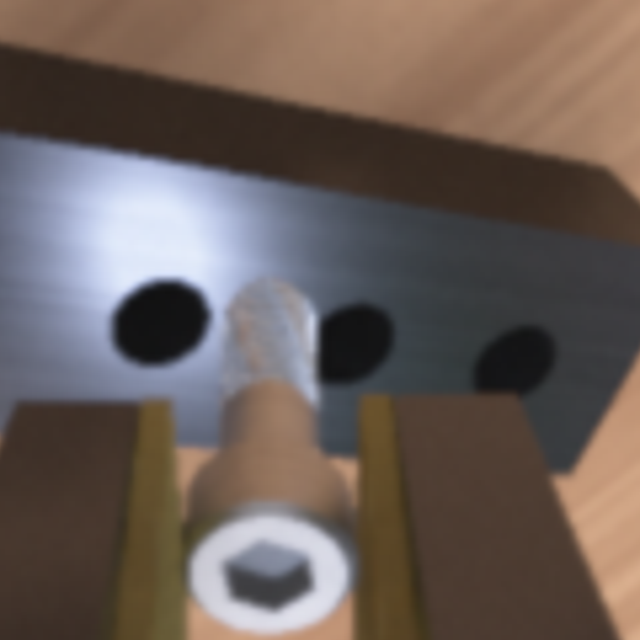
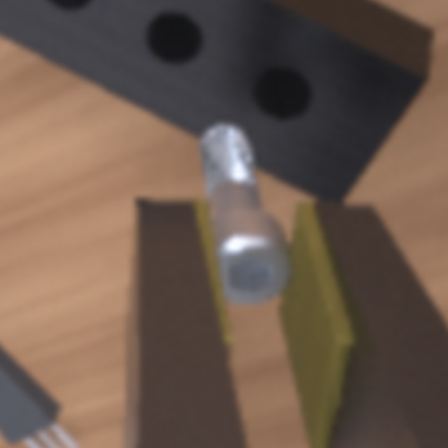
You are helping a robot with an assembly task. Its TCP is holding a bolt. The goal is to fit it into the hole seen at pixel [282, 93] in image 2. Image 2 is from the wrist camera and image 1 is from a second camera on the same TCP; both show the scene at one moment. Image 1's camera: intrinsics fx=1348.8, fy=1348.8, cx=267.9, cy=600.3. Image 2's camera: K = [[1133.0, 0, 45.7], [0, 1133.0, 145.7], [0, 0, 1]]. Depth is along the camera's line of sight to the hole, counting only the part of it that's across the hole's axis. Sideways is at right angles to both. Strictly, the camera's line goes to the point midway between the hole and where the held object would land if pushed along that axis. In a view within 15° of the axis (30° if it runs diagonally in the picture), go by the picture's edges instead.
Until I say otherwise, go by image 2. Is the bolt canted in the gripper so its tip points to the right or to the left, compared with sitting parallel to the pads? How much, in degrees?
0°
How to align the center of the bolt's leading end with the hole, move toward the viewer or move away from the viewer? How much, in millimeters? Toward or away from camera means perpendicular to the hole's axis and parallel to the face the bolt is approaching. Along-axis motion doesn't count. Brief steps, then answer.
Image 2: tip at (223, 145), hole at (282, 93)
Image 1: tip at (268, 317), hole at (161, 323)
Let g be the gap along the axis, d the offset away from image 2's camera, and s the offset to the right in image 2
s ≈ -4.6 mm
In image 2 it looks 8.2 mm out along the axis: 0.47 g + 0.88 d + 0.03 s = 8.2
In image 1 it looks 2.5 mm out along the axis: 0.59 g - 0.71 d - 0.38 s = 2.5
Solving: g = 7.7 mm, d = 5.4 mm
Answer: 5.4 mm toward
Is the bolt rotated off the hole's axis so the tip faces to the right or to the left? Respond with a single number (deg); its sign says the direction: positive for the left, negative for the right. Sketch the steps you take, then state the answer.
Tip at (223, 145)
20 mm back along its center line: (244, 247)
If it were straight, that would be at (187, 234)
The difference has a component of 57.4 px to the right
At about 9.32 px/mm, that's 57.4 / 9.32 = 6.2 mm
Its tail end leans asin(6.2 / 20) = 18° that way, so its tip points to the left
Answer: 18
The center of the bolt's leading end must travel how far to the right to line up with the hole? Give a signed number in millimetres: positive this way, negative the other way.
4.6
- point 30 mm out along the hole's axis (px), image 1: (297, 617)
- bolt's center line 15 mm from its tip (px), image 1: (268, 460)
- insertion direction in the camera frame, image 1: [-0.31, -0.68, 0.66]
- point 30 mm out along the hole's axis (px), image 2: (238, 223)
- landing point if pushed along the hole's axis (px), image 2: (234, 116)
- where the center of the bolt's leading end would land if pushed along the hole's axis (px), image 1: (233, 255)
